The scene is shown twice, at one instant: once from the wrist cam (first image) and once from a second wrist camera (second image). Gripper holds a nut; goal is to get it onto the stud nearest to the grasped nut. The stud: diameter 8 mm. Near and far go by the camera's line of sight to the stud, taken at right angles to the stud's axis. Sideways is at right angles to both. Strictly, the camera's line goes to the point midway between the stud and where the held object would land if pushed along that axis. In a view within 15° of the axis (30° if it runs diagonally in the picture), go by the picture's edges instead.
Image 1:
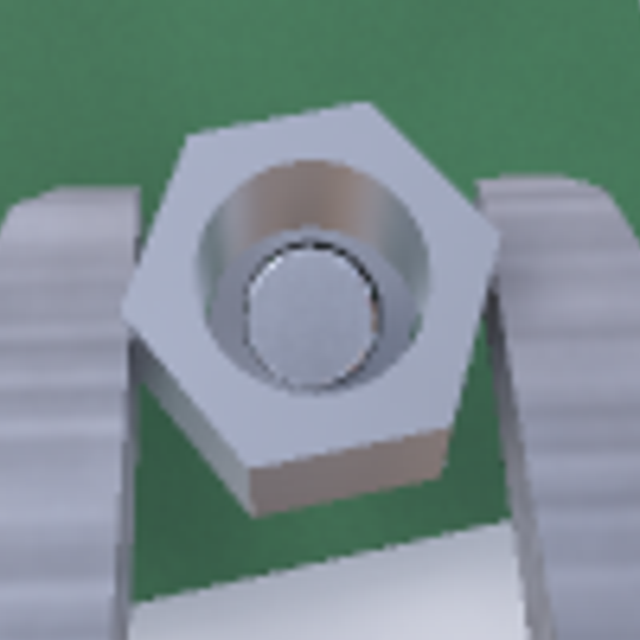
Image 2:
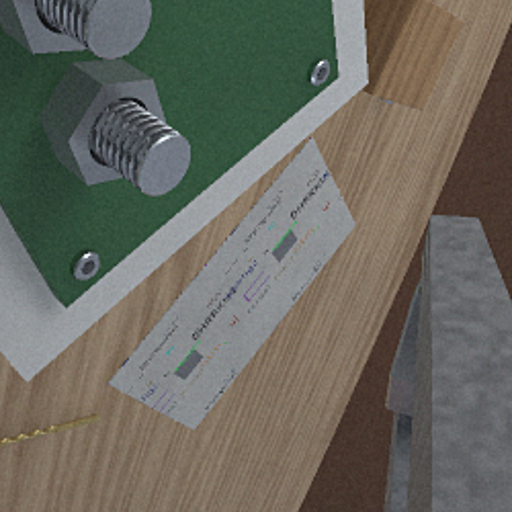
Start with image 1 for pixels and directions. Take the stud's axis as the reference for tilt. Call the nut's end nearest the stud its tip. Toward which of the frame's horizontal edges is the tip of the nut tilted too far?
Toward the bottom edge

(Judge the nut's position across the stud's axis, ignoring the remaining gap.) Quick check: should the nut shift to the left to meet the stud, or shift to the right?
It should shift to the left.

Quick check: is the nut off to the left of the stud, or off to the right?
It's off to the right.
